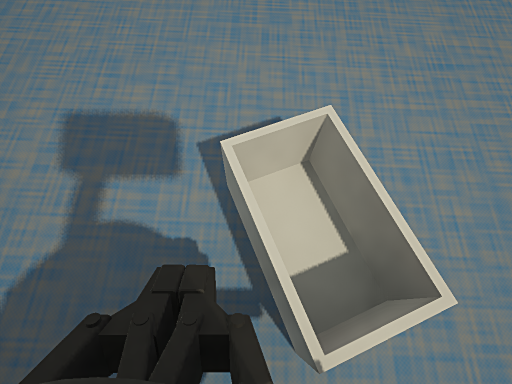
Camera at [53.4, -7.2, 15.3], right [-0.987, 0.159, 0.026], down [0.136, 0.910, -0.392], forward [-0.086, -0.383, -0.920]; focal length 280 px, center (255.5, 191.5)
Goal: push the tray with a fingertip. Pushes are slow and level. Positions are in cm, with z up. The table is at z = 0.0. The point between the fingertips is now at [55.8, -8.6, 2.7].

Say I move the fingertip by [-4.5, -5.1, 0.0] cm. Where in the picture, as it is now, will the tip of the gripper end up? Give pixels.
[270, 165]

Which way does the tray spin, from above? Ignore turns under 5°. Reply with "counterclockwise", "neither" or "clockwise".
clockwise

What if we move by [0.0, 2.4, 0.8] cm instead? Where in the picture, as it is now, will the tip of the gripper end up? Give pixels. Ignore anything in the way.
[187, 350]

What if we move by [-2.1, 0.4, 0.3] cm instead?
[236, 284]

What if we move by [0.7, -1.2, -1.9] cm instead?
[178, 265]

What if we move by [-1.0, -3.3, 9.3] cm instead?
[122, 21]
